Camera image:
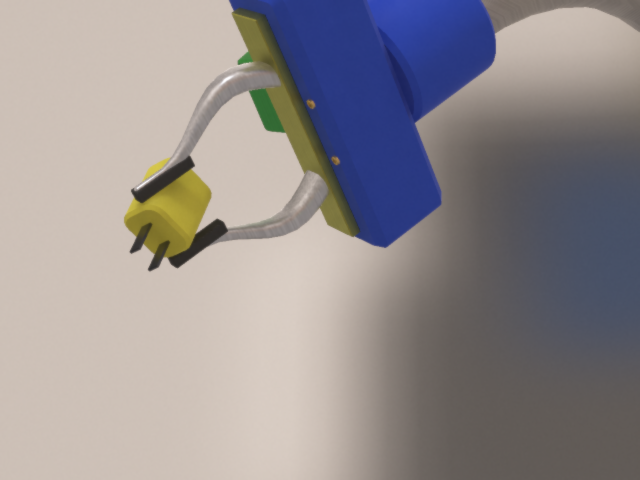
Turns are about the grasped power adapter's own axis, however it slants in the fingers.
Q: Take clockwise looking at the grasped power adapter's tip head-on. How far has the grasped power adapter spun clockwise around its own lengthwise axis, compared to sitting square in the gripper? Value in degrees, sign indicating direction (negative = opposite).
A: -17

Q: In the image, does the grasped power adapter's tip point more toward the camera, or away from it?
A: Toward
